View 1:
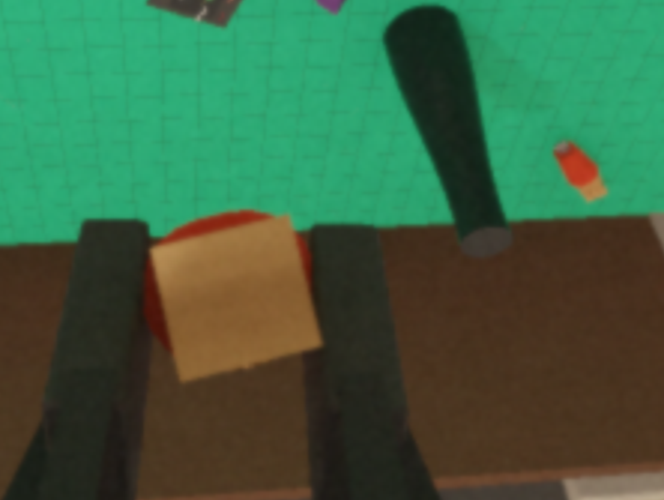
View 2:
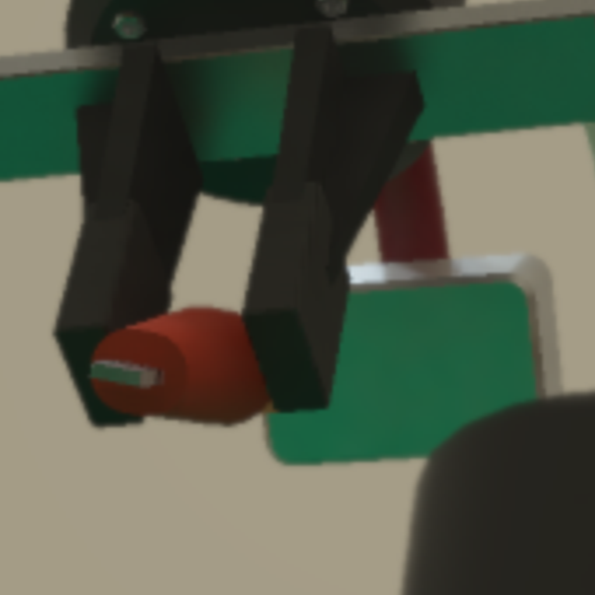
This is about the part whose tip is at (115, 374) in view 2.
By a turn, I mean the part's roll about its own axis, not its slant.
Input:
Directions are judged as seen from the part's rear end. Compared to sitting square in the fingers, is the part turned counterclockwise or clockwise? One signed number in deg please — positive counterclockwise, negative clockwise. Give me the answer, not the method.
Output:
15
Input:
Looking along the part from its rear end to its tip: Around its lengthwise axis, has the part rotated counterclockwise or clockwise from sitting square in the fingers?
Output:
Counterclockwise
